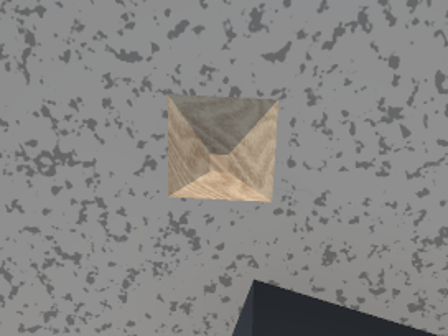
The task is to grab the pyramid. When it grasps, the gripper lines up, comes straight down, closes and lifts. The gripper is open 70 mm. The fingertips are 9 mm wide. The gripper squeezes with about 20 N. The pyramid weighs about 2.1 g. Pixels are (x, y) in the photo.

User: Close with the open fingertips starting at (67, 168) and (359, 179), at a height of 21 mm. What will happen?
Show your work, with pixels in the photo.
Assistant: Way in: clear.
Between the pads: nothing. They close 10 mm short of it.
Answer: The fingers miss it, and close on air.
